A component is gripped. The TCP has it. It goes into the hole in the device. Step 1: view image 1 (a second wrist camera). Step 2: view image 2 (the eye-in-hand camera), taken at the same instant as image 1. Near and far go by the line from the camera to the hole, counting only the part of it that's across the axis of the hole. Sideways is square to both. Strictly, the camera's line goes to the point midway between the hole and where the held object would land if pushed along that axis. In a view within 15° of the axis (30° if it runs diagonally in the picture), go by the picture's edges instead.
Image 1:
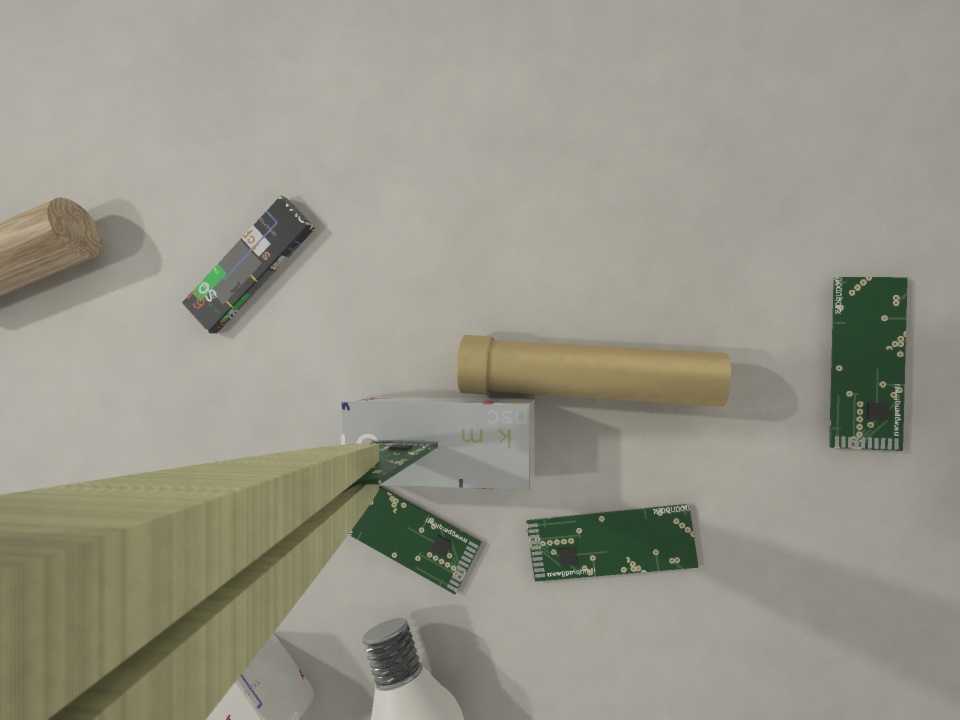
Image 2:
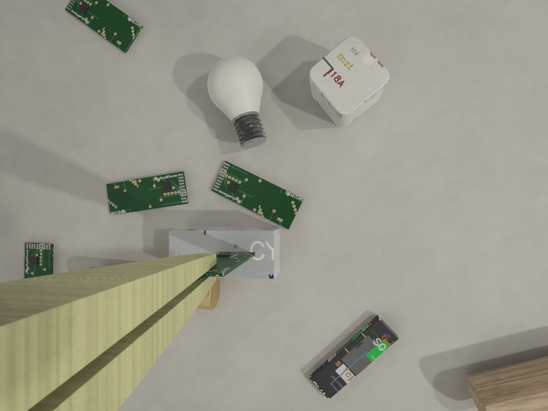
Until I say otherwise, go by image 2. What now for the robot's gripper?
It's lined up and straight, so slide it straight in.
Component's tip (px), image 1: [403, 445]
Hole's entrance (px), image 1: [405, 445]
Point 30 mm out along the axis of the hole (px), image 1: [375, 460]
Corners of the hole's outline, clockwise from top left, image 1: [373, 441], [437, 442], [437, 448], [373, 447]
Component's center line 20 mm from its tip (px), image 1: [384, 455]
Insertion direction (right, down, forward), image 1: [0.15, 0.00, 0.99]
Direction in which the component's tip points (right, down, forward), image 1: [0.15, 0.00, 0.99]
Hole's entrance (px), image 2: [235, 253]
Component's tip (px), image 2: [234, 254]
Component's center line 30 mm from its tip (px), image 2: [218, 263]
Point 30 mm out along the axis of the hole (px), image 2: [219, 262]
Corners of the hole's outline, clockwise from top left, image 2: [217, 251], [254, 252], [254, 255], [217, 255]
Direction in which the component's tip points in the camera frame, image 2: [0.15, 0.00, 0.99]
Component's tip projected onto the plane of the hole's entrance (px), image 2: [235, 254]
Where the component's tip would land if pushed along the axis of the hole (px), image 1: [405, 444]
